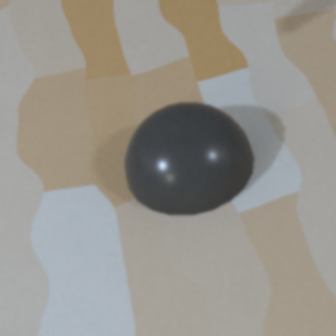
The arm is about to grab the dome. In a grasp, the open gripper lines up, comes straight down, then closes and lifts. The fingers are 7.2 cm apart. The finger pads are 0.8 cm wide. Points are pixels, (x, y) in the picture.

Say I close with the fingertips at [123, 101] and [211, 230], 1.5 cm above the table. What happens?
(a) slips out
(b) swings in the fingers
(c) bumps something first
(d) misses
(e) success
a
